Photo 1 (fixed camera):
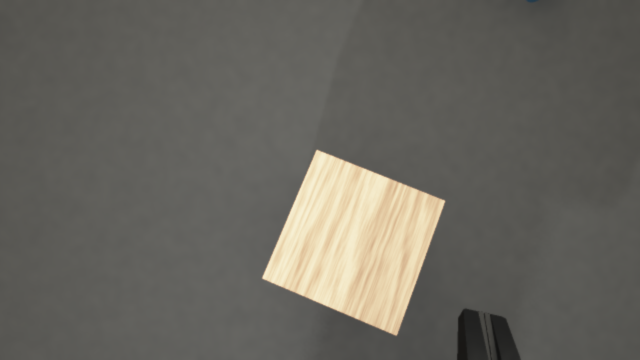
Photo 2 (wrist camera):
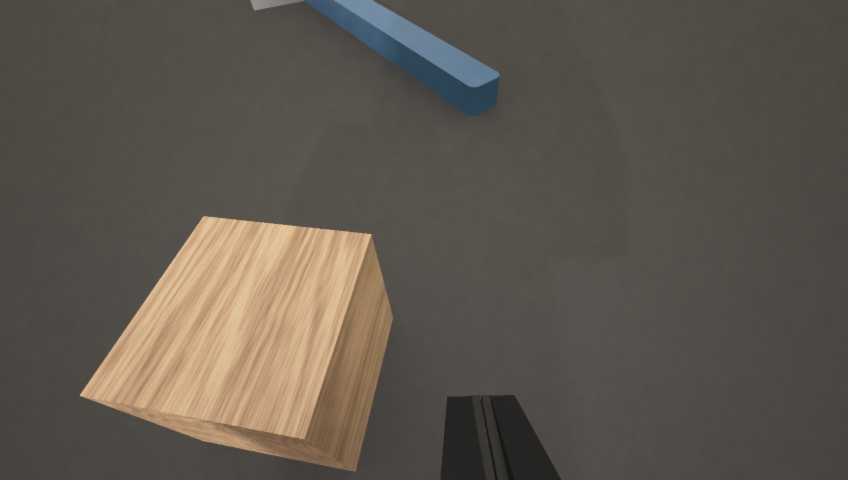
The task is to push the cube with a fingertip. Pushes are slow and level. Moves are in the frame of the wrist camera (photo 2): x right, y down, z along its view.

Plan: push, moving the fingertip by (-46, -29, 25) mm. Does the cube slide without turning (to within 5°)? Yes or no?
No
